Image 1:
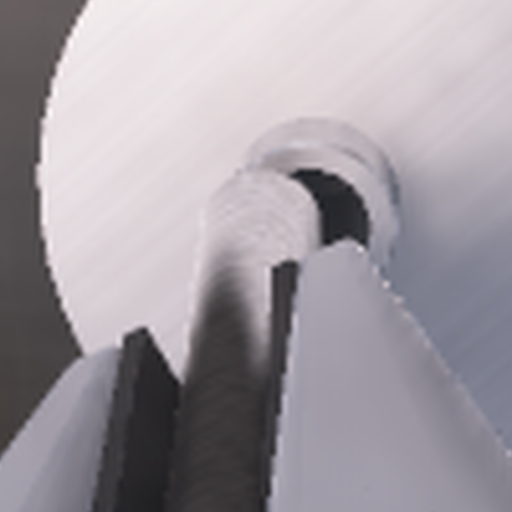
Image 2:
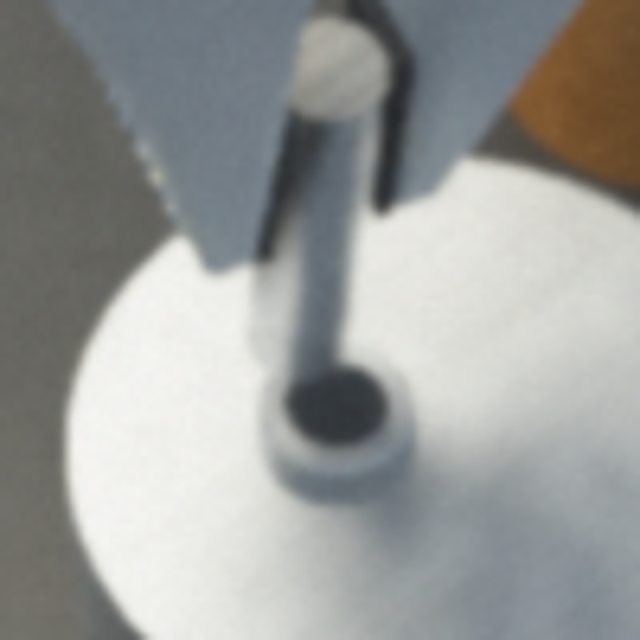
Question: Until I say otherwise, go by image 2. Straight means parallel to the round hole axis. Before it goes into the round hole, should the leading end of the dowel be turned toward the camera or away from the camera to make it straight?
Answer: toward
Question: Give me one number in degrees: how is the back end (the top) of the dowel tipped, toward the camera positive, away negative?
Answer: +5.8°
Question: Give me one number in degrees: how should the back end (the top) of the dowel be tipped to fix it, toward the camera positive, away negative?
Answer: -5.8°
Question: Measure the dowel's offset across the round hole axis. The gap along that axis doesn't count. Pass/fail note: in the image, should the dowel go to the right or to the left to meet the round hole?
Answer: To the right
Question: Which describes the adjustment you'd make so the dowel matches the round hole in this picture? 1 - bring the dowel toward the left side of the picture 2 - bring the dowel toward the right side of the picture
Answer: 2
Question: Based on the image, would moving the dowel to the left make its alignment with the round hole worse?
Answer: Yes
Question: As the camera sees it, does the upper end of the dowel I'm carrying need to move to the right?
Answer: No
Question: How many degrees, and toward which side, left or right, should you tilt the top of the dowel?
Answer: 3.3 degrees, left
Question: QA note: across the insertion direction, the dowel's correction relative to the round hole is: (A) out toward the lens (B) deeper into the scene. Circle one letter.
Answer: A
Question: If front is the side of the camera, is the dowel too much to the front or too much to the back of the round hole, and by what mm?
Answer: Too much to the back, 2.6 mm.
